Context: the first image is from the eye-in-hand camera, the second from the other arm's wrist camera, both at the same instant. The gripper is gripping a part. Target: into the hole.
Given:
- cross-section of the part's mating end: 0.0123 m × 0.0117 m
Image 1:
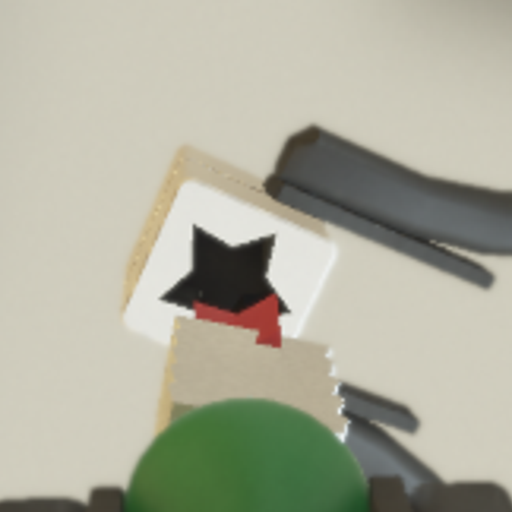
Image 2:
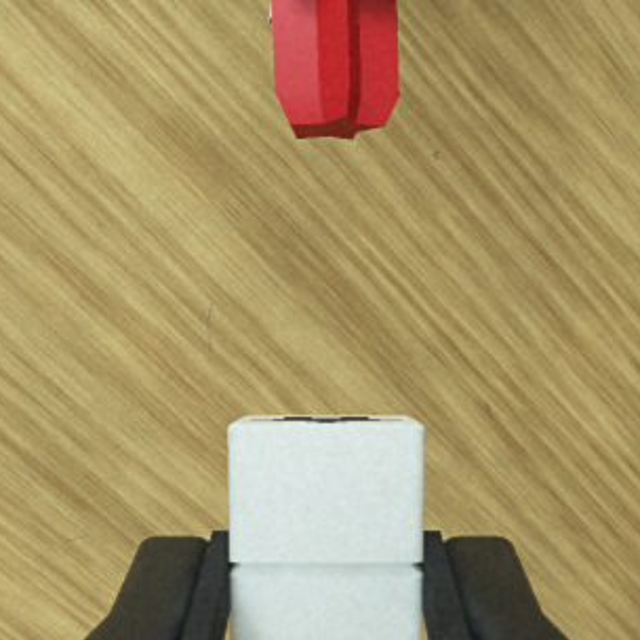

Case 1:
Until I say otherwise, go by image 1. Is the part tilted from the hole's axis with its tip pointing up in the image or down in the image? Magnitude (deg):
up, 1.4°

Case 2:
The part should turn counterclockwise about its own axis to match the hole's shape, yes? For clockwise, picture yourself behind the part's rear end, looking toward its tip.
no

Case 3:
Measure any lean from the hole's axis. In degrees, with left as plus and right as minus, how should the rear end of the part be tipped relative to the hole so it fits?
-2.0°

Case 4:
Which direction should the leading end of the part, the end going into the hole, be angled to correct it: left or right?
left

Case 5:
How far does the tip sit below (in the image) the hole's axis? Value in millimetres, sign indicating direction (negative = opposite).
-0.7

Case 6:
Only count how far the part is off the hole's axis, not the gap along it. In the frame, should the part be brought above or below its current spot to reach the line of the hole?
Below
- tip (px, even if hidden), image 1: (241, 343)
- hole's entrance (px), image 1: (228, 285)
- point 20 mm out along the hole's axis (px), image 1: (235, 329)
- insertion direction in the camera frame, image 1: [-0.07, -0.34, 0.94]
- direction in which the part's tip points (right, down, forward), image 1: [-0.04, -0.37, 0.93]
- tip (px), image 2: (334, 129)
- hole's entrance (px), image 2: (326, 419)
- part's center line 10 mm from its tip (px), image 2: (330, 21)
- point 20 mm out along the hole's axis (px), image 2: (326, 215)
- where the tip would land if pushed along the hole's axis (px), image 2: (333, 419)
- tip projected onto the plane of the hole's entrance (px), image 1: (230, 278)
